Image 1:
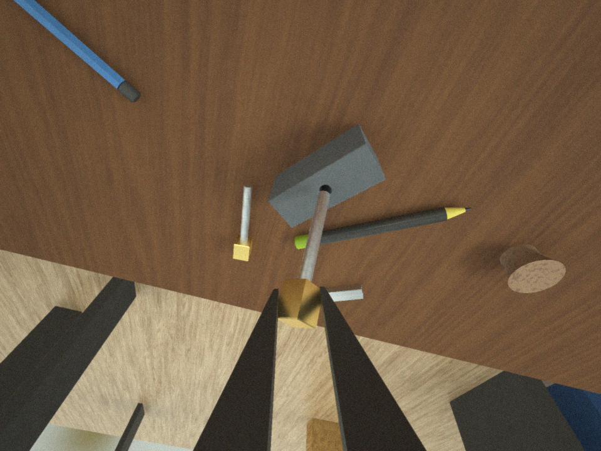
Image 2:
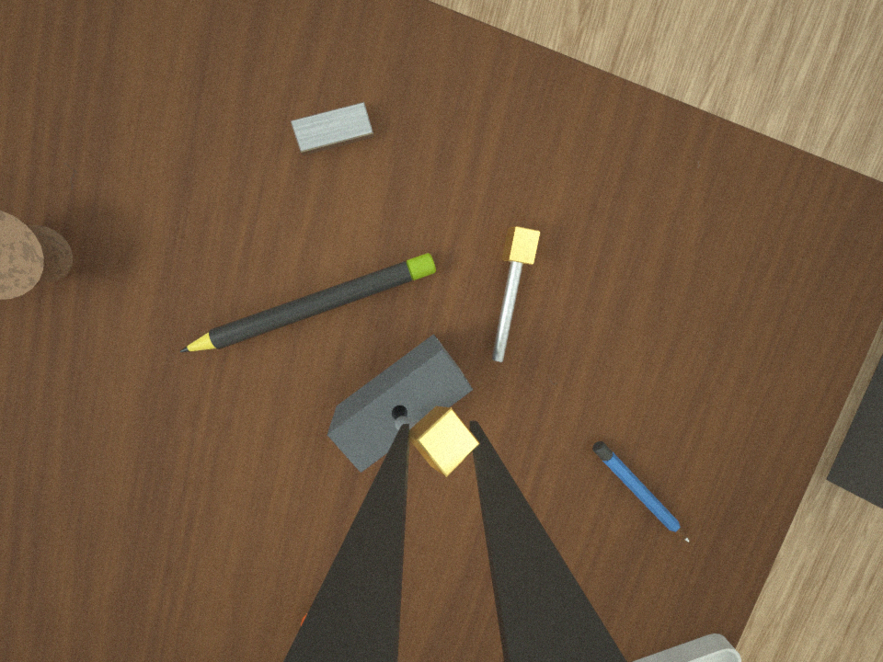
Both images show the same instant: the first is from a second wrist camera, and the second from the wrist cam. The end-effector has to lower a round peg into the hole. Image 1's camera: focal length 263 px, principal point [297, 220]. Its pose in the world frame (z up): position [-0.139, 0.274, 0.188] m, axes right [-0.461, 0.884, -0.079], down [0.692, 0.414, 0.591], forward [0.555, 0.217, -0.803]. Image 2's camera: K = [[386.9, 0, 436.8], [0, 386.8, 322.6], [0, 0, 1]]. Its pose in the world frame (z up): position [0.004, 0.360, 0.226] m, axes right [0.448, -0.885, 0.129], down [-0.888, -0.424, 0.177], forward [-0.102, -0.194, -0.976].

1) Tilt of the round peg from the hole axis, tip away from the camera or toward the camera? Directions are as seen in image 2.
away
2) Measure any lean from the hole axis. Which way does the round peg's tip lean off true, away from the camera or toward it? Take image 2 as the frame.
Away
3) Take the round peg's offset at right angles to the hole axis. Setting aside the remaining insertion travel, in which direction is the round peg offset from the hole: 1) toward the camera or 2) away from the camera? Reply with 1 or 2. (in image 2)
2
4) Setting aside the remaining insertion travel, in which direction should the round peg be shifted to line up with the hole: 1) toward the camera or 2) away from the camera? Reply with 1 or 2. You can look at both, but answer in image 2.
1
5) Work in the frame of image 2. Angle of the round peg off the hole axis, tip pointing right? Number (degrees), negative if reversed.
-10.0
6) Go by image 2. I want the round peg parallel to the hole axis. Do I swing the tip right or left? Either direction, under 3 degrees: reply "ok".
right
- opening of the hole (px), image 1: [325, 190]
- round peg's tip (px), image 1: [324, 194]
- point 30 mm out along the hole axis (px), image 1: [325, 217]
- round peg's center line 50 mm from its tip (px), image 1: [307, 267]
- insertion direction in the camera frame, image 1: [0.08, -0.59, 0.80]
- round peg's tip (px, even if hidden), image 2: [401, 423]
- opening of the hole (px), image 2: [399, 412]
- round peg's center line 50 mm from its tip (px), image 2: [426, 433]
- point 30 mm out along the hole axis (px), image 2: [402, 440]
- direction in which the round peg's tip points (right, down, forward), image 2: [-0.27, 0.17, 0.95]
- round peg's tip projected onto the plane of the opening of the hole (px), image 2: [401, 416]
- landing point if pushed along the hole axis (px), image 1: [324, 187]
